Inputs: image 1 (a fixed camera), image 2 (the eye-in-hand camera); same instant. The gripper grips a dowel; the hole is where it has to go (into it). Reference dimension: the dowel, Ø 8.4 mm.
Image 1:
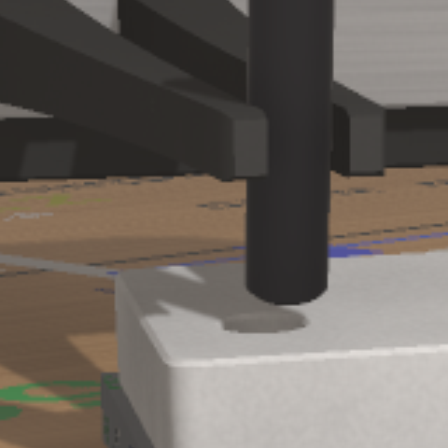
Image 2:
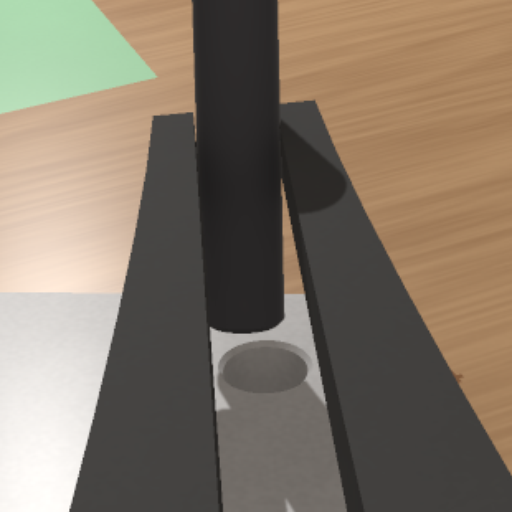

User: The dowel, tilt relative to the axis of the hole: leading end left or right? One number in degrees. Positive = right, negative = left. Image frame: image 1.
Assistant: -2
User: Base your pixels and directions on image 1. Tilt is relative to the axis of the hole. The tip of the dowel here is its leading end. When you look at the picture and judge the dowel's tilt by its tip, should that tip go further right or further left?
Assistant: The tip should go further right.
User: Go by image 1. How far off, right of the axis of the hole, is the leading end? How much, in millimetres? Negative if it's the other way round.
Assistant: 2.5
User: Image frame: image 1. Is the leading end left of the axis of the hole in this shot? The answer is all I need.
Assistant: no
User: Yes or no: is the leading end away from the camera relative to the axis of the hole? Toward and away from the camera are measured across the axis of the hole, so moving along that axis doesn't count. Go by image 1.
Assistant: no
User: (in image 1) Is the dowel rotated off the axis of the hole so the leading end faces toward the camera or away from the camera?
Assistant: away
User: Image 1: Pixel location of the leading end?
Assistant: (286, 289)
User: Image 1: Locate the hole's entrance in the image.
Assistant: (263, 322)
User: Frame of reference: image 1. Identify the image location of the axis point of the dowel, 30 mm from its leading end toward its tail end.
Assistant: (290, 14)
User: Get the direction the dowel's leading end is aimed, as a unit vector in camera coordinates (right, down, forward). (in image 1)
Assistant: [-0.07, 0.85, 0.53]
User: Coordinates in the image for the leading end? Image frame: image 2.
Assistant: (243, 322)
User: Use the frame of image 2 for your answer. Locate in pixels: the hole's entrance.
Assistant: (265, 365)
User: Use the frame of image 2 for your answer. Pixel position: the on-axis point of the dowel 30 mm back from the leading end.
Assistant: (235, 30)
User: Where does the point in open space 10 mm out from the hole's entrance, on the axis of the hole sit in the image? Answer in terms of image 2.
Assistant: (261, 280)
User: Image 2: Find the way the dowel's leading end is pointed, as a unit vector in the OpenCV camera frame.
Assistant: [0.04, 0.98, 0.18]
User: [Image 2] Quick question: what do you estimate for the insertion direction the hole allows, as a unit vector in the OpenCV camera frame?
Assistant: [0.07, 0.91, 0.42]
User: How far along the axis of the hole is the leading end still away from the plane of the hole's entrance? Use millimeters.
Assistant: 3.8 mm
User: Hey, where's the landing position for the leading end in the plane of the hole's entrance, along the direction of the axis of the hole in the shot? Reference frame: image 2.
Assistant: (245, 354)
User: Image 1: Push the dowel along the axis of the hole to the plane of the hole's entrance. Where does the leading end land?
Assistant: (287, 326)
